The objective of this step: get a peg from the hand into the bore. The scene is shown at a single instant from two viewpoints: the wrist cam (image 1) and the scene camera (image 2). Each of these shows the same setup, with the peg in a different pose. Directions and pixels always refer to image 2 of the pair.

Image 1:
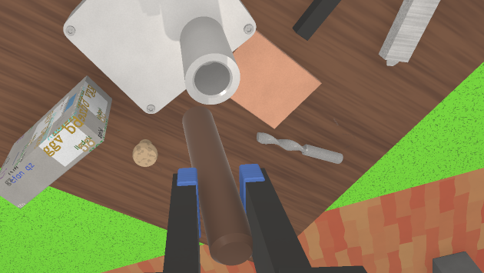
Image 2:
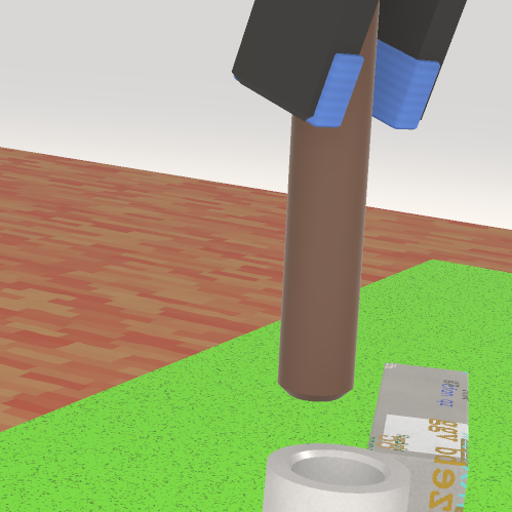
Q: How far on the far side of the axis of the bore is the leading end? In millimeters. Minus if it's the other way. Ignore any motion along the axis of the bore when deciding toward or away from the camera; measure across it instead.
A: 17
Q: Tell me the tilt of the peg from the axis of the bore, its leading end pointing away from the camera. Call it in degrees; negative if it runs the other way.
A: 2.8
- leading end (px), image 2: [315, 392]
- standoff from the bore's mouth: 10 mm

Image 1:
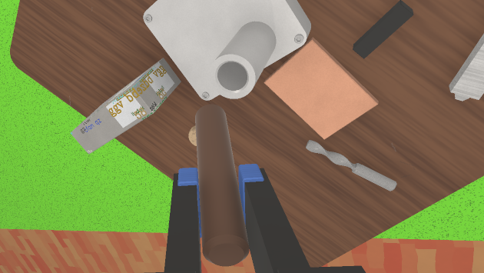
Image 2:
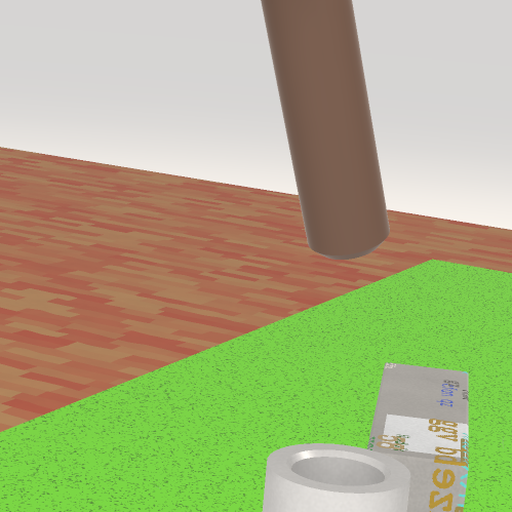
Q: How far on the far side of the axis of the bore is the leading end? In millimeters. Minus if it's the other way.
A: 0
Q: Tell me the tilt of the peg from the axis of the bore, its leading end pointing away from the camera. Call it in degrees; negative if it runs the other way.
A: 16.5
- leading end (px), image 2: [350, 245]
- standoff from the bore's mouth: 45 mm

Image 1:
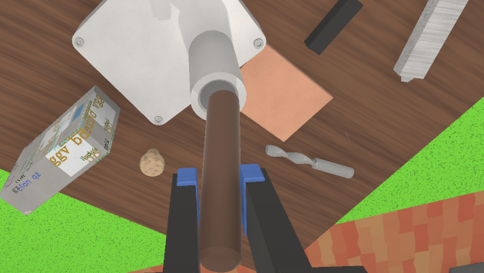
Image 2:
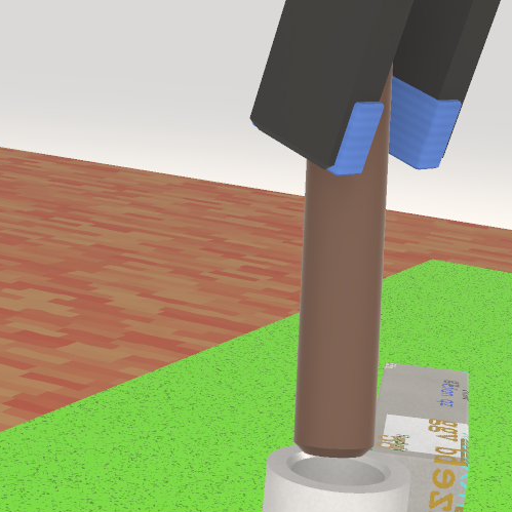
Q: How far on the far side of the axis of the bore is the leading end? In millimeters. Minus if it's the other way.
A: -2
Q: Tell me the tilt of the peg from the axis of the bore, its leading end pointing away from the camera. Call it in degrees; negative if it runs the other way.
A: -9.8
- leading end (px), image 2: [333, 452]
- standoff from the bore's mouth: 4 mm

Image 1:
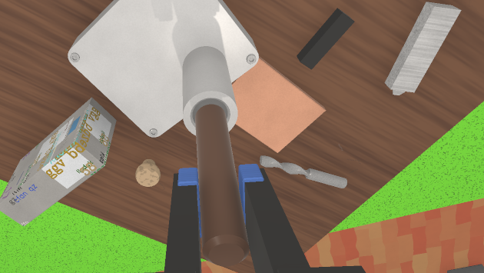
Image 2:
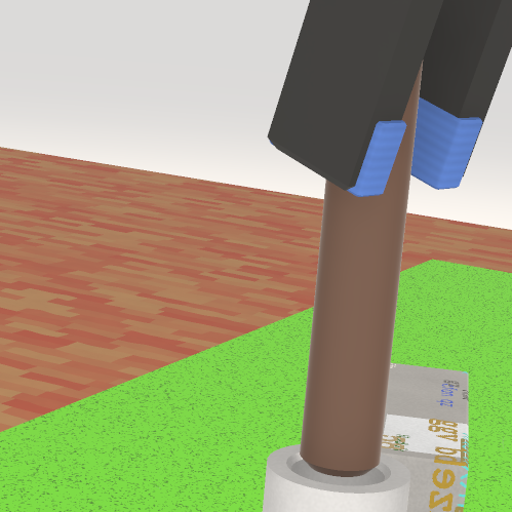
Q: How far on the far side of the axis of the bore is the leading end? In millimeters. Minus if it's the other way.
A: 0
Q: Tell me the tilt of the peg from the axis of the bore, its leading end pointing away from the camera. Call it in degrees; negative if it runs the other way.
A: 0.0
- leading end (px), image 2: [338, 466]
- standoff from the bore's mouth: 0 mm
